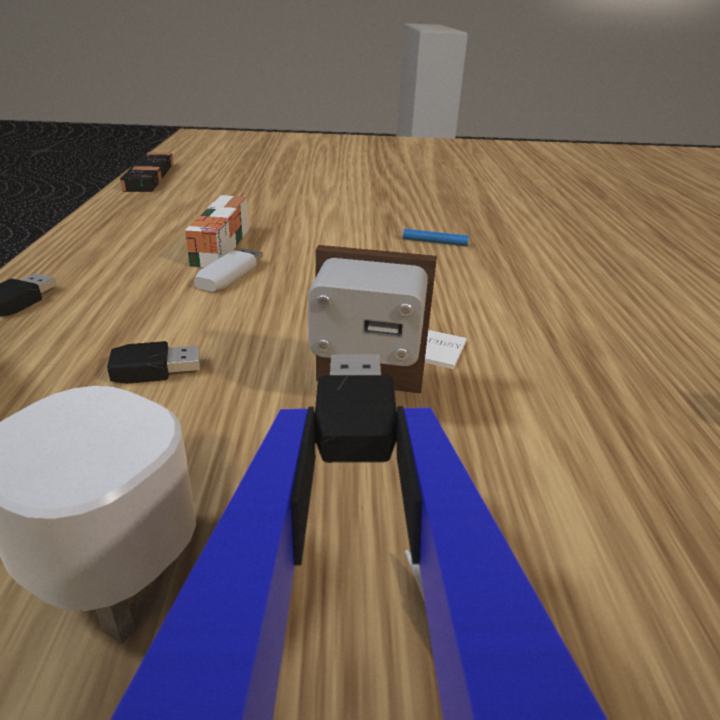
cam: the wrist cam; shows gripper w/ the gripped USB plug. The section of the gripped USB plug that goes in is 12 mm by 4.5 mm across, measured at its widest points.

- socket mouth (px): [382, 328]
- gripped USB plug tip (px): [355, 361]
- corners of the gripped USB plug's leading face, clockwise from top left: [331, 354], [379, 353], [379, 369], [331, 369]
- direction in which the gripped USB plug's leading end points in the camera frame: [-0.01, -0.54, 0.84]
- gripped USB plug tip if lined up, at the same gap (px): [364, 400]
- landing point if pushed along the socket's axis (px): [375, 294]

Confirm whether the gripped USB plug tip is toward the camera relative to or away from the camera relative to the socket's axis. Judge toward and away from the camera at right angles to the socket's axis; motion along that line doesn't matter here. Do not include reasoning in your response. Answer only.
toward

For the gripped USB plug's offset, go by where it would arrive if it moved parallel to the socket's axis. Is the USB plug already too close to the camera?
Yes

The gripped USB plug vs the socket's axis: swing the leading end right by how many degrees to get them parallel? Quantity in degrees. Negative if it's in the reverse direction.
9

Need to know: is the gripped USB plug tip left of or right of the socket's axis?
left

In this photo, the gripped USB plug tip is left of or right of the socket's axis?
left

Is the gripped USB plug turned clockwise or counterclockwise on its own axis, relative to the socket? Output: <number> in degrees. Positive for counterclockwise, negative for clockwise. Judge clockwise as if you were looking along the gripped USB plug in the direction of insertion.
2
